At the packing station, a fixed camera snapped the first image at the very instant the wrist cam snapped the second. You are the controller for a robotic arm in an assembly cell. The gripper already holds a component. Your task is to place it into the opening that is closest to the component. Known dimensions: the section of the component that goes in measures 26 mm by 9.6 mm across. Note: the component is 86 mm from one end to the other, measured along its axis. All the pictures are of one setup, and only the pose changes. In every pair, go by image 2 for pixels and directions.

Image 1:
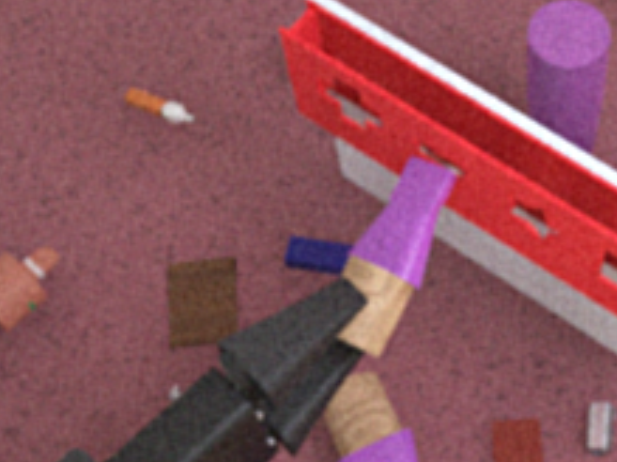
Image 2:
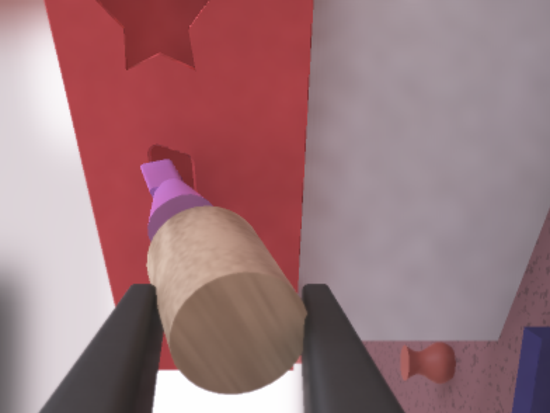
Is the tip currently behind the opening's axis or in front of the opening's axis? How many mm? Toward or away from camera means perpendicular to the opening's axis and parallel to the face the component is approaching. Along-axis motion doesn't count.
in front, 0.9 mm
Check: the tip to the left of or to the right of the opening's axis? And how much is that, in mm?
left, 0.5 mm
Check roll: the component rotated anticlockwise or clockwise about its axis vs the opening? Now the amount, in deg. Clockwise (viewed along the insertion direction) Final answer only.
anticlockwise, 23.9 degrees
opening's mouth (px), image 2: [174, 188]
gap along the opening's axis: 3.3 mm

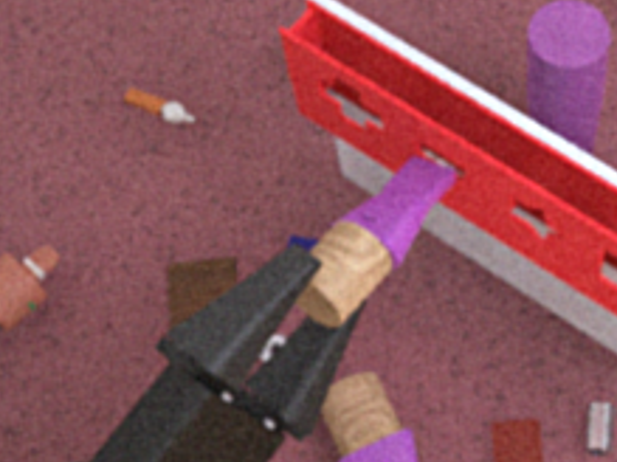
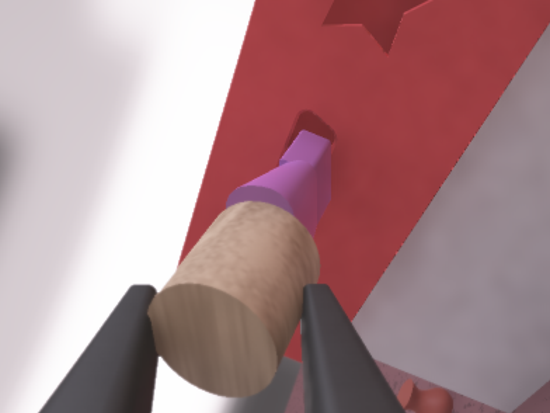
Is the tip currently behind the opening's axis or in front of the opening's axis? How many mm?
behind, 0.8 mm
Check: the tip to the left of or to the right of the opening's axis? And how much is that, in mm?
right, 5.2 mm
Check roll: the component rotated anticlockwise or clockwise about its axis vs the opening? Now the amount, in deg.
anticlockwise, 24.2 degrees
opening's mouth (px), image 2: [303, 159]
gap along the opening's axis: 2.1 mm

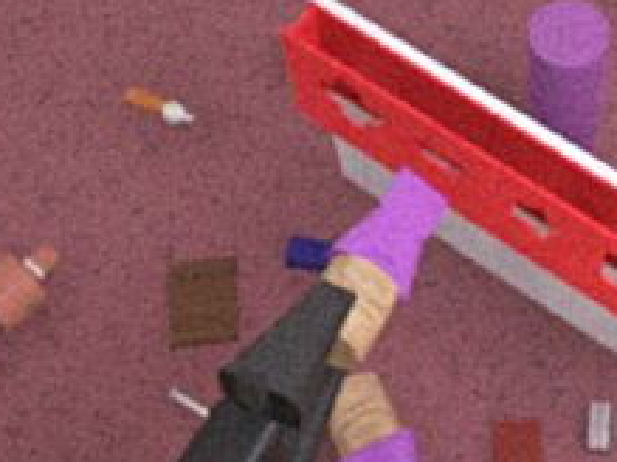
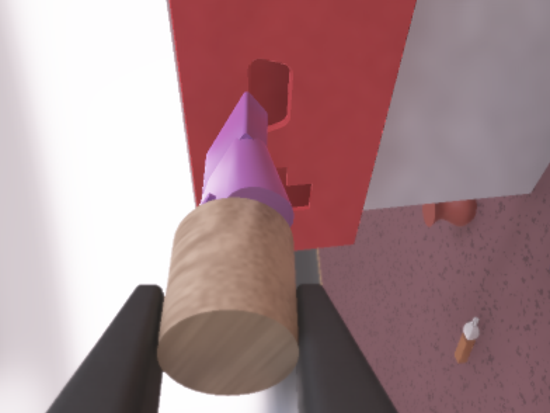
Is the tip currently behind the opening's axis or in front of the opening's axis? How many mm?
in front, 8.4 mm
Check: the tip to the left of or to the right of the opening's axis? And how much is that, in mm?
left, 11.9 mm
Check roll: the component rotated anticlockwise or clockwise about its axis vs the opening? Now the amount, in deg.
clockwise, 31.3 degrees
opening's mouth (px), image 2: [270, 98]
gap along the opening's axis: 20.5 mm
